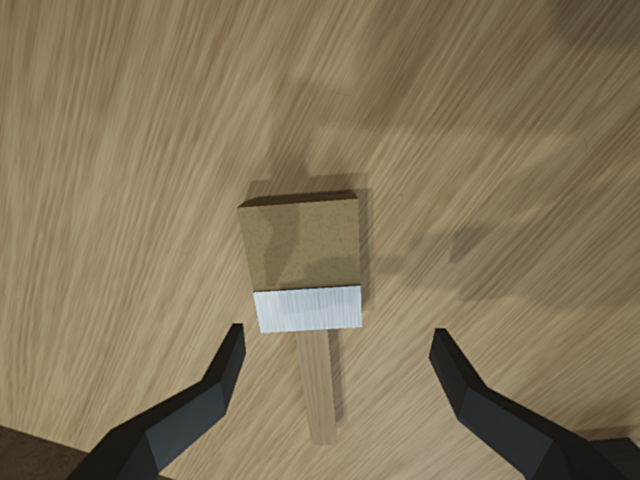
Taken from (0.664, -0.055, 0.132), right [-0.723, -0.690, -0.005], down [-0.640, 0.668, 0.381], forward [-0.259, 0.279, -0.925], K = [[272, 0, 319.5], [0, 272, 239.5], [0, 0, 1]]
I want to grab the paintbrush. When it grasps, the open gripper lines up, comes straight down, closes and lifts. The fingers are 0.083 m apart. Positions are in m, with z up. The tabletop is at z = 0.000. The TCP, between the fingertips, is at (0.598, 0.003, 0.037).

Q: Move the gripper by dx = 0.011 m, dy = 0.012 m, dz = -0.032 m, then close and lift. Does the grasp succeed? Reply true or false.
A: true

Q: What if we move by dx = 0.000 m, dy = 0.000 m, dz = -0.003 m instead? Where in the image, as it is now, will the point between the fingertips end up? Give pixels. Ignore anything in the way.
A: (338, 337)

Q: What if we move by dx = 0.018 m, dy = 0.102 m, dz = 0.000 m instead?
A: (178, 430)

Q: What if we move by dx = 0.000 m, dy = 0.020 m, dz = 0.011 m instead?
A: (306, 385)

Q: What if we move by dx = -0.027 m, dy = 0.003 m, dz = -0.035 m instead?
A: (363, 325)

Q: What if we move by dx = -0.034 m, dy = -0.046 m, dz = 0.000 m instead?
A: (470, 323)

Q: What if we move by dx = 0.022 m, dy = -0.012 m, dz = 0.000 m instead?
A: (321, 294)
